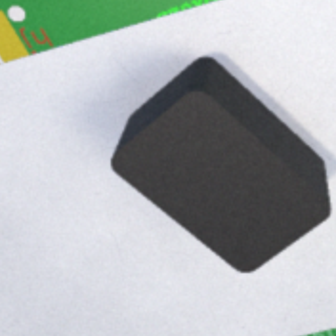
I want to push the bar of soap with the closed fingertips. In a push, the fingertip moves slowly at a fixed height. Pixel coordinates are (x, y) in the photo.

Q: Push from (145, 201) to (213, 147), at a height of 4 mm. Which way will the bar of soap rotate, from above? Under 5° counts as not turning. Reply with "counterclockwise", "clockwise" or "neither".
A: clockwise
